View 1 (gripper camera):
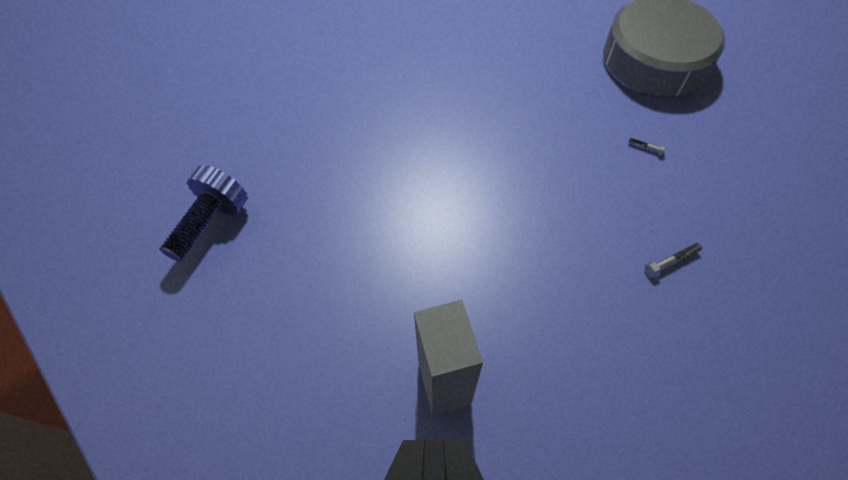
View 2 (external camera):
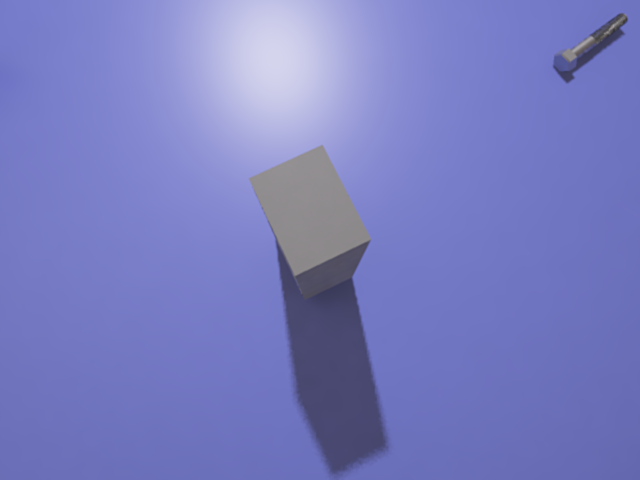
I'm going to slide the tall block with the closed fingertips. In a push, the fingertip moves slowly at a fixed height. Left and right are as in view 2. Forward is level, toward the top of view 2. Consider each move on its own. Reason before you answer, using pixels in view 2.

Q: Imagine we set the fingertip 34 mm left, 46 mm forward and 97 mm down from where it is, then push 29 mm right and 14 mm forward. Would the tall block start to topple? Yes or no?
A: Center of mass: (311, 238)
Path: (210, 264) to (308, 218)
The push is 74 mm up, and the edge of the base is 12 mm past the center of mass.
Tipping takes table friction over about 0.2, and most tables have more.
Answer: Yes

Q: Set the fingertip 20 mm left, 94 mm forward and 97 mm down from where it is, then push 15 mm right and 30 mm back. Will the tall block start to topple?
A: Center of mass: (311, 238)
Path: (261, 117) to (307, 210)
The push is 73 mm up, and the edge of the base is 16 mm past the center of mass.
Tipping takes table friction over about 0.2, and most tables have more.
Answer: Yes.
